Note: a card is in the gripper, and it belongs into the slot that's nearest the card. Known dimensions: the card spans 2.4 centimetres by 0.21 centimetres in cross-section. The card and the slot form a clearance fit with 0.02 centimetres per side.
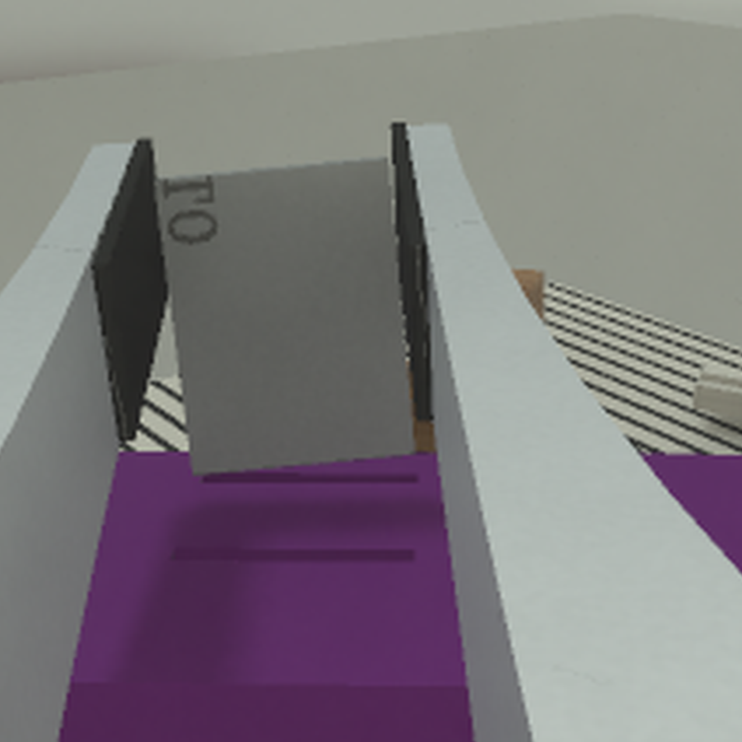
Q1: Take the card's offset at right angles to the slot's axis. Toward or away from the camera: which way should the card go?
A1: Away from the camera
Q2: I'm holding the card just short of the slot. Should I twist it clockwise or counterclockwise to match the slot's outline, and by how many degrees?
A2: Clockwise, 4.3 degrees.
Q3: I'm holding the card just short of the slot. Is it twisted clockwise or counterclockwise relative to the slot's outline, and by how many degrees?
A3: Counterclockwise, 4.3 degrees.
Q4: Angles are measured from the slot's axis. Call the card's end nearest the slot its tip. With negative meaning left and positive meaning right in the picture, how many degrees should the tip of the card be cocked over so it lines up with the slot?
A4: -4.0°
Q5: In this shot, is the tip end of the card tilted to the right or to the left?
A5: It's tilted to the right.
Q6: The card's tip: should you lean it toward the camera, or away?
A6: away
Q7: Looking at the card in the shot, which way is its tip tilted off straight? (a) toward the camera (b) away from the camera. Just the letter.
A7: a
